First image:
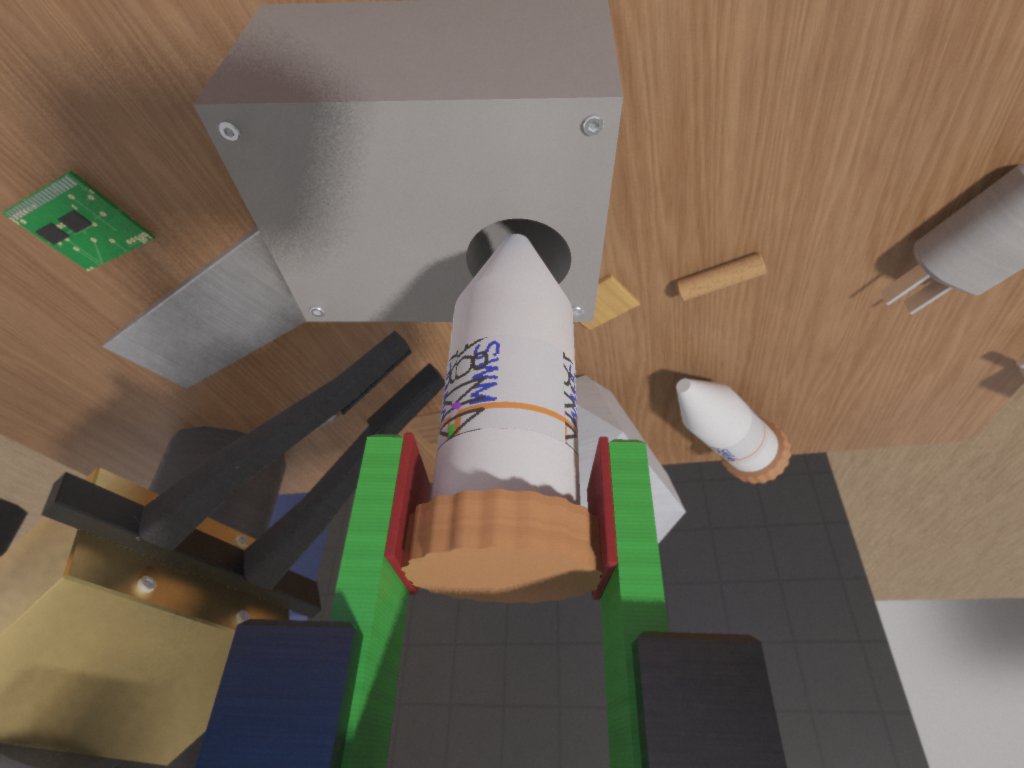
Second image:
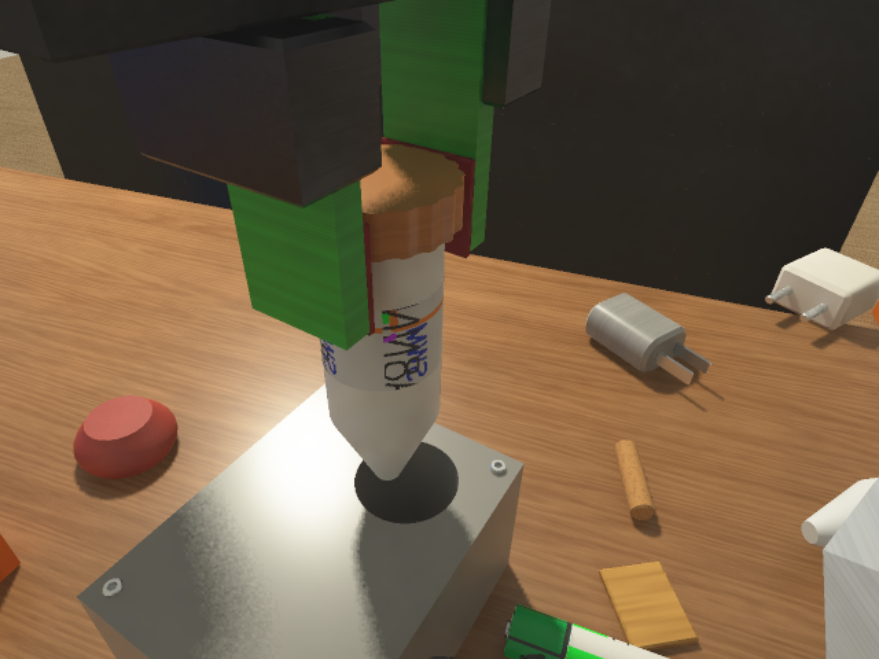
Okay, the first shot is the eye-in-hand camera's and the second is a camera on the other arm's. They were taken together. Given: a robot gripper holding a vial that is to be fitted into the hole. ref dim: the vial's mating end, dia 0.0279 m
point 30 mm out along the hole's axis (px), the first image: [515, 348]

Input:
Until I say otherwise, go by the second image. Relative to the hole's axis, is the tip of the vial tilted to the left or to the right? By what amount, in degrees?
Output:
0.0 deg
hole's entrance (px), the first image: [518, 261]
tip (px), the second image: [387, 470]

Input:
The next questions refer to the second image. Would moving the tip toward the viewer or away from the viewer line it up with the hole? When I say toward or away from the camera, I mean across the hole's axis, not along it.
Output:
toward
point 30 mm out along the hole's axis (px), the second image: [405, 398]
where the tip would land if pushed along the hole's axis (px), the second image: [387, 470]
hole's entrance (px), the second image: [406, 479]
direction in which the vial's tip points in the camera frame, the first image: [0.03, -0.82, 0.57]
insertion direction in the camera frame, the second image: [-0.02, 0.81, 0.59]

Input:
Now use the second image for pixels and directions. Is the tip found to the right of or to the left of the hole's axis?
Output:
left
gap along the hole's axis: 0.2 mm
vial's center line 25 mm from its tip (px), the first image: [513, 316]
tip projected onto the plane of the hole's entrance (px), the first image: [516, 244]
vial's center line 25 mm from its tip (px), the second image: [384, 404]
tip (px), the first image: [516, 244]
